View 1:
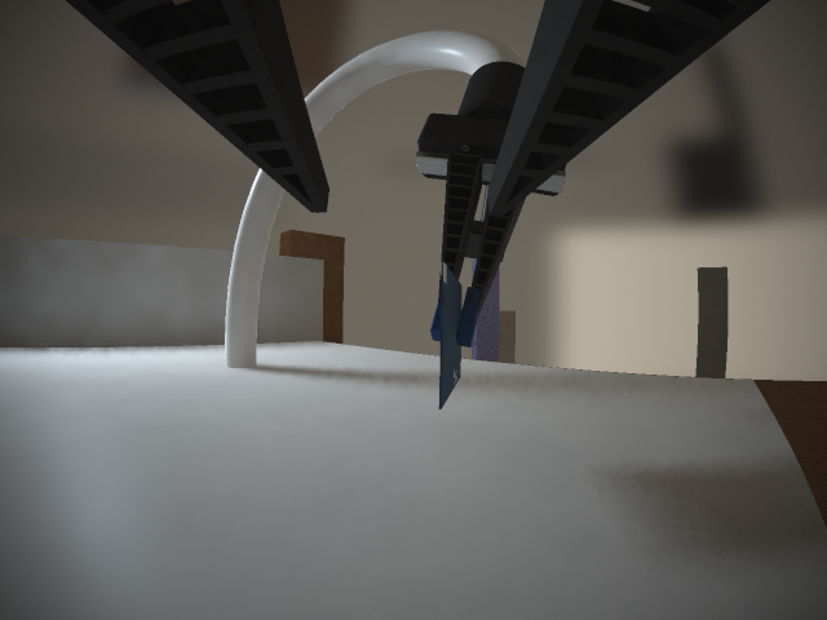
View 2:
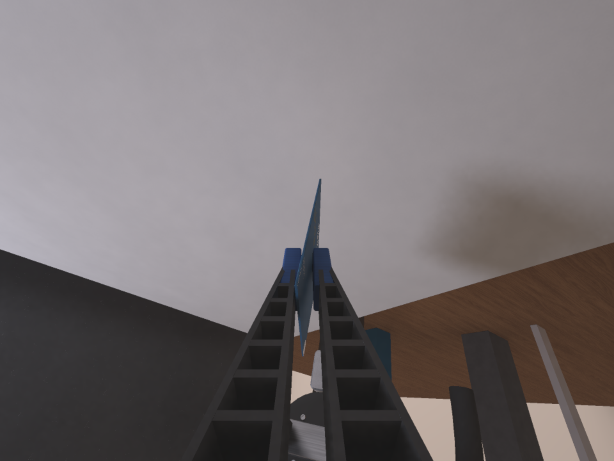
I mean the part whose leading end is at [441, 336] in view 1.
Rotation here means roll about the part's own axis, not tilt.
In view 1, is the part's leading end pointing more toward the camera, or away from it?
Toward
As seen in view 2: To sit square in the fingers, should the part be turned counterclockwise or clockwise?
Counterclockwise
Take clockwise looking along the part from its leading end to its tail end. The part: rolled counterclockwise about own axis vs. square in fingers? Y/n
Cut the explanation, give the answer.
Yes
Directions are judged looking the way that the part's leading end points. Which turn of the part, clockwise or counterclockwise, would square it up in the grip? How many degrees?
10° counterclockwise
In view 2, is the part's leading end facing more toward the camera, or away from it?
Away
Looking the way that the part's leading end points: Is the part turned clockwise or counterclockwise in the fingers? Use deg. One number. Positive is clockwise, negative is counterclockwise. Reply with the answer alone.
10
